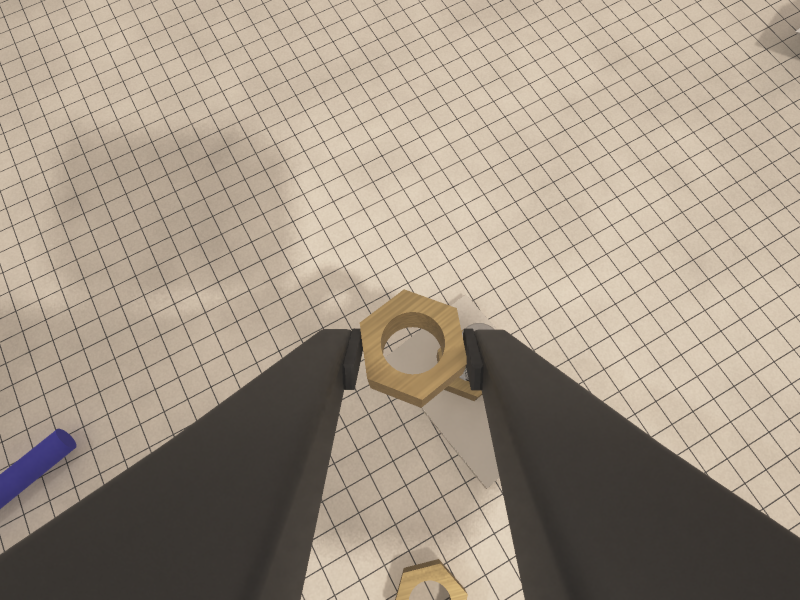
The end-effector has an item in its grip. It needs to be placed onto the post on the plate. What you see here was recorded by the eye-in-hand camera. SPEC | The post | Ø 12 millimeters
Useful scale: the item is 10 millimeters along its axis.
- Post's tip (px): (480, 343)
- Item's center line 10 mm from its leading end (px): (412, 342)
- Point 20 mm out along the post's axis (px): (490, 322)
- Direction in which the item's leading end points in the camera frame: [0.02, 0.34, 0.94]
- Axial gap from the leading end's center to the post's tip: 32.9 mm
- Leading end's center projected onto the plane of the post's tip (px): (412, 382)
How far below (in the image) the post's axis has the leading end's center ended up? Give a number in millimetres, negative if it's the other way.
10.7
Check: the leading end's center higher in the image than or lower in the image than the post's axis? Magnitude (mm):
Lower, 10.7 mm
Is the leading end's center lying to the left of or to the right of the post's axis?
Left
